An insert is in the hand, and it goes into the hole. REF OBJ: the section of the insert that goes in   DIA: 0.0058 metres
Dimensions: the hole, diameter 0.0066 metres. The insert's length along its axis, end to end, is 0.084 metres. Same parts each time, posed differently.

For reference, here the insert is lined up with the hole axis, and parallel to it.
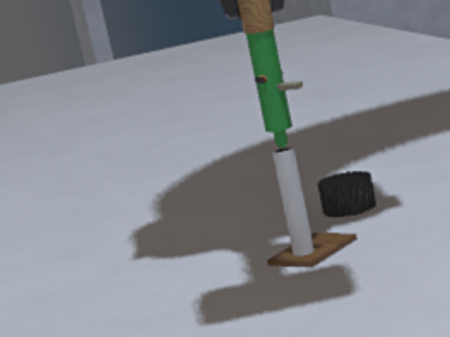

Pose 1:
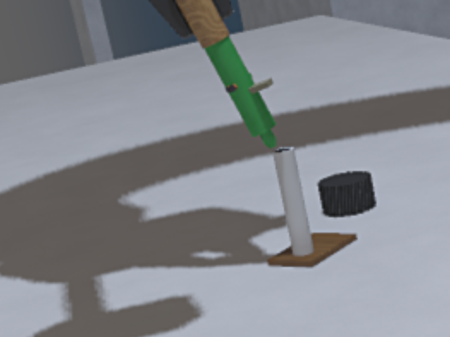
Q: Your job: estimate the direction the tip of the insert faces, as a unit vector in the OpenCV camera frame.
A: [0.44, 0.84, 0.32]

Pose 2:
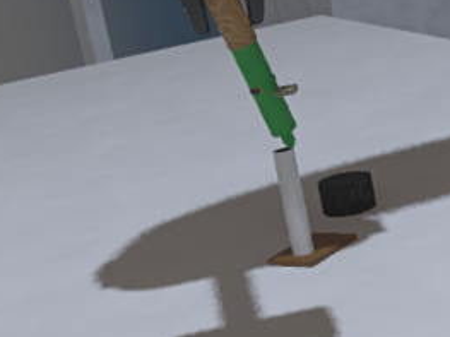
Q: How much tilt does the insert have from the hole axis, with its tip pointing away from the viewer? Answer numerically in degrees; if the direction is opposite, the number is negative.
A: 10.4
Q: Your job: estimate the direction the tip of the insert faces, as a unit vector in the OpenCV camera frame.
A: [0.35, 0.79, 0.49]

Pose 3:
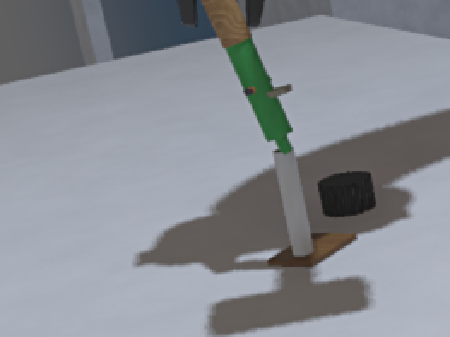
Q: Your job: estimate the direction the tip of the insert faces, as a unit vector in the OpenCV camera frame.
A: [0.37, 0.87, 0.33]

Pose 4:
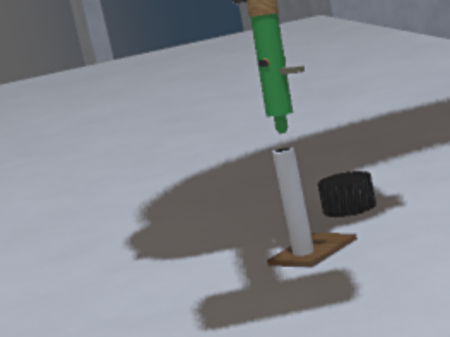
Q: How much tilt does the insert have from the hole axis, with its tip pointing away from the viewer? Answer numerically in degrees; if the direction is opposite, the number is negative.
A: -6.3
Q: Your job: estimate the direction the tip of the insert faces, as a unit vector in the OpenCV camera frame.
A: [0.13, 0.97, 0.22]

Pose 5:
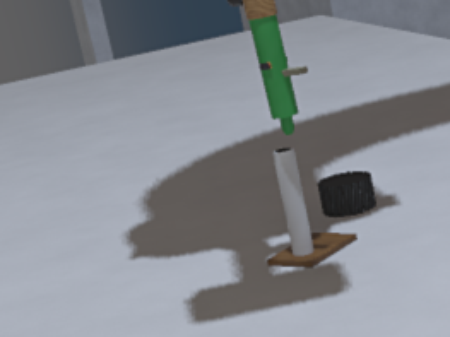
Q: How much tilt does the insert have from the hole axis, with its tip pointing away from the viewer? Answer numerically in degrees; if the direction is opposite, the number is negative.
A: -2.1
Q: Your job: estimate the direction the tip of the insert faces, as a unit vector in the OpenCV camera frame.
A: [0.20, 0.94, 0.29]

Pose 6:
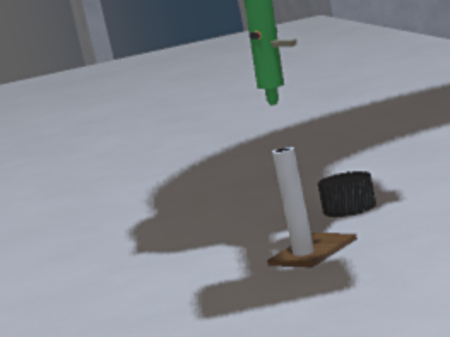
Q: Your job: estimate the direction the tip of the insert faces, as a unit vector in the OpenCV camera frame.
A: [0.11, 0.94, 0.32]

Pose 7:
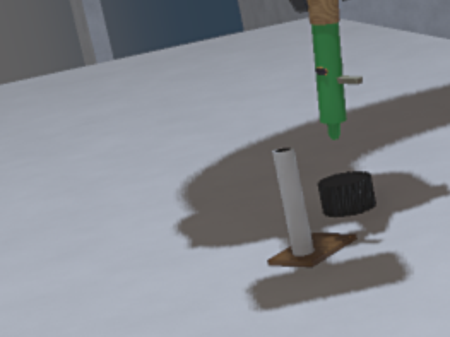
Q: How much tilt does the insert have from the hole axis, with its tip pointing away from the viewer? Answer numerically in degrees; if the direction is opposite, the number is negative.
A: 2.0
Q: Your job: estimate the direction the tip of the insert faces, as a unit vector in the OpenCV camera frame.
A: [0.06, 0.93, 0.35]
